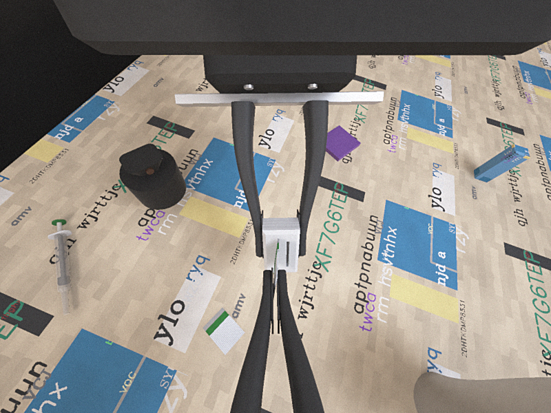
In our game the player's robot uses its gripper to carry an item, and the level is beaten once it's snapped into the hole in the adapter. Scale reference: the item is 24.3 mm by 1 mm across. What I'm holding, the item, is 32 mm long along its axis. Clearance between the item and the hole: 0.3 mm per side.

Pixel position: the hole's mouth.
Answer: x=287, y=254
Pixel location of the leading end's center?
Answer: x=276, y=251
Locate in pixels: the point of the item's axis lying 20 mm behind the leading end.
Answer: x=275, y=274
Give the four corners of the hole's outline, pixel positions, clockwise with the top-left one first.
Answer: x=286, y=241, x=289, y=241, x=288, y=266, x=286, y=266
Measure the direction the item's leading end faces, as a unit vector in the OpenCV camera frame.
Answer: [0.04, -0.55, 0.84]
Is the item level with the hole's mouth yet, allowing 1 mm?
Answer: Yes
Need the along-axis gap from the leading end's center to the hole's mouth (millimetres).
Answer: 0.4
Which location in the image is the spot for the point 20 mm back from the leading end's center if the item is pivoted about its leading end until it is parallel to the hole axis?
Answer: x=277, y=274
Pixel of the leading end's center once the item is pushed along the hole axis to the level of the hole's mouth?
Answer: x=276, y=251
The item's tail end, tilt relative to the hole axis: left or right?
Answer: Left
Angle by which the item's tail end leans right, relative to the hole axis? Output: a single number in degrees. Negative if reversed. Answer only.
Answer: -3
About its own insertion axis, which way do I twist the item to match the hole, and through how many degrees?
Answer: Counterclockwise, through 6 degrees.
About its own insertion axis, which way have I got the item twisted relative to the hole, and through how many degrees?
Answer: Clockwise, through 6 degrees.
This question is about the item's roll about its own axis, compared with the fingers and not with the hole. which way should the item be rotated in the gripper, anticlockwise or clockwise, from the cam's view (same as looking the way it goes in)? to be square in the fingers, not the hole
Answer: anticlockwise
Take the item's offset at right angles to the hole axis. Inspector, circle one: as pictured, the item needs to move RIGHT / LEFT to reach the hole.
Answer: Right
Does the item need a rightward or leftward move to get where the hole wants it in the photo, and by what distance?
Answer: Rightward, 7.6 mm
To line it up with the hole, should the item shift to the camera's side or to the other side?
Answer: the other side
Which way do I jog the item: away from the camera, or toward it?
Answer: away
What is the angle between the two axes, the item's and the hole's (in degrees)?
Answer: 3
